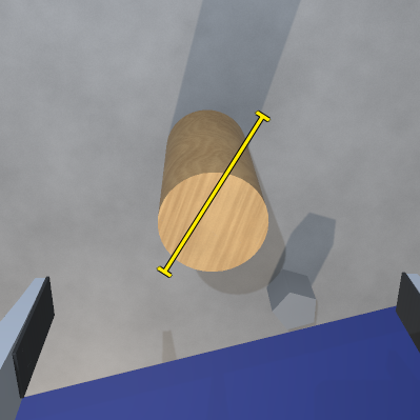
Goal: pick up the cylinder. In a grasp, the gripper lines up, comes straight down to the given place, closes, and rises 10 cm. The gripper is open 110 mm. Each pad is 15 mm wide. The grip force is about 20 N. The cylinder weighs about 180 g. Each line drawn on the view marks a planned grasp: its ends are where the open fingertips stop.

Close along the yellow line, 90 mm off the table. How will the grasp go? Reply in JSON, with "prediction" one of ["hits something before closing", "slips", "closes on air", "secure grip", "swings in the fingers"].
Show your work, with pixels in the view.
Open fingertips: (164, 271) and (262, 116)
Way in: clear.
The fingers overlap it by 29 mm from their tips.
Width at the pads: 56 mm
Once gripped, the pads press on it head-on.
Weight: about 180 g
Center of mass: (209, 180), 1 mm horizontally from the middle of where it's gripped
The pads can hold that.
Answer: {"prediction": "secure grip"}
